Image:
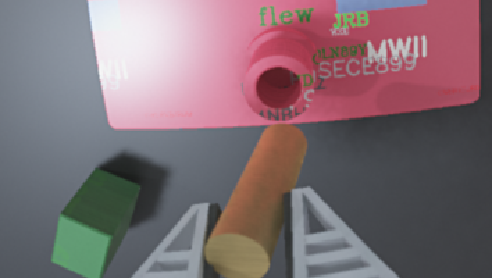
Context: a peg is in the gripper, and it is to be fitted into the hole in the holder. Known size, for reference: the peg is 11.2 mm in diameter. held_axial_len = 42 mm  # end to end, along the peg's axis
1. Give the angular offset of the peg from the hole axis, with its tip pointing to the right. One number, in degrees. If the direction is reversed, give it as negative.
8

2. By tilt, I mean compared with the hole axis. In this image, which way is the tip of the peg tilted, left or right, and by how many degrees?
Right, 8 degrees

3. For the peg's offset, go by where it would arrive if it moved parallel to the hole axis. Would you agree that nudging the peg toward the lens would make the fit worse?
No

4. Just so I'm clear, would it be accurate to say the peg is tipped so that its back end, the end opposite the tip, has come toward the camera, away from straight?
No

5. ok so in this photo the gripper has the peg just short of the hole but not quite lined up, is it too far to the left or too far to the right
too far to the right
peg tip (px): (283, 143)
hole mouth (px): (278, 89)
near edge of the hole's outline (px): (280, 67)
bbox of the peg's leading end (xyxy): [260, 123, 307, 163]
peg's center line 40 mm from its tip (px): (240, 249)
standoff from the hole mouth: 13.1 mm
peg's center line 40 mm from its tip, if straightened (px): (275, 246)
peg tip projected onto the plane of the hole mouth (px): (285, 121)
